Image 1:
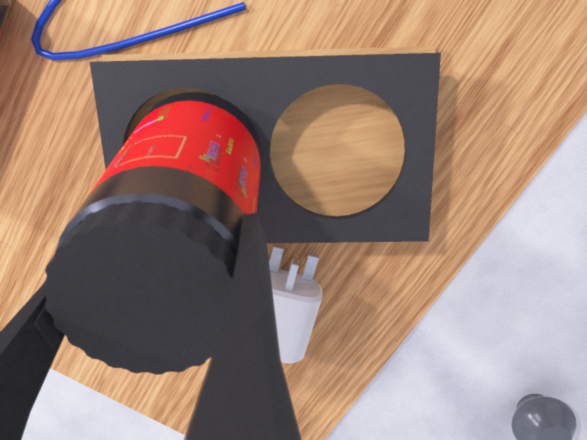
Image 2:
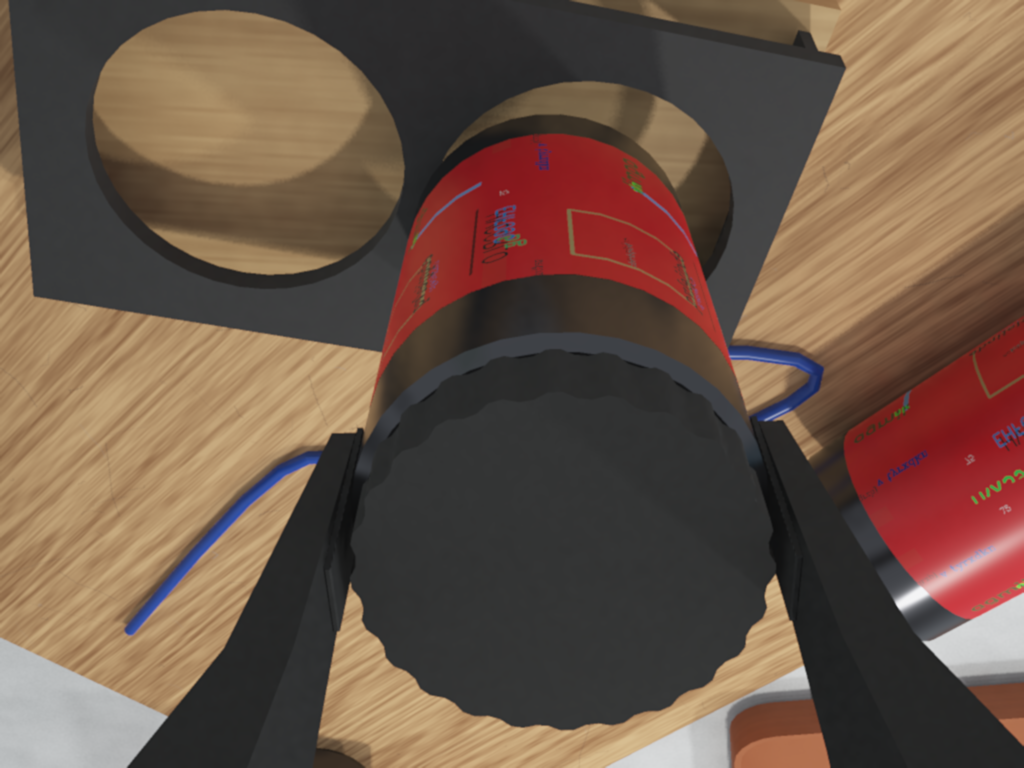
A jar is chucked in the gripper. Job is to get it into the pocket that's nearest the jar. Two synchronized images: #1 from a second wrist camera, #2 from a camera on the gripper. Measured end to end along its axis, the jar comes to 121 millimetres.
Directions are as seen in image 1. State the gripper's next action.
Tilt the jar's tail end 3° to the left and 11° toward the top of the picture, pivoting on its leading end. Shift the jar 6.9 mm to the left and 4.3 mm toward the bottom of the picture. Then push it straight in.
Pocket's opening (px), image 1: (189, 157)
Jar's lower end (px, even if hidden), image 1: (199, 151)
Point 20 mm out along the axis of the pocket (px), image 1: (180, 165)
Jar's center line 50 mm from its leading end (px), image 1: (183, 197)
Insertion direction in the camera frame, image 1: [0.03, -0.32, 0.95]
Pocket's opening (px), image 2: (580, 221)
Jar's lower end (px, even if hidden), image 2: (548, 245)
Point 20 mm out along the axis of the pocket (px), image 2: (583, 271)
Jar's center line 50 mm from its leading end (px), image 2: (552, 345)
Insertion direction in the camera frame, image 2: [0.01, -0.66, 0.75]
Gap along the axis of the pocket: 6.2 mm
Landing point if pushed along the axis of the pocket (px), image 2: (547, 230)
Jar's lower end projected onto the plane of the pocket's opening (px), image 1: (202, 149)
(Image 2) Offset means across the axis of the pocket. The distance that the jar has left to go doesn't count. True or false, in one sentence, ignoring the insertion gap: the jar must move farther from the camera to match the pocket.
False, it must not move farther from the camera.
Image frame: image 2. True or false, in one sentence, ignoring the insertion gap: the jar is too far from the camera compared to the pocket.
True, it is too far from the camera.
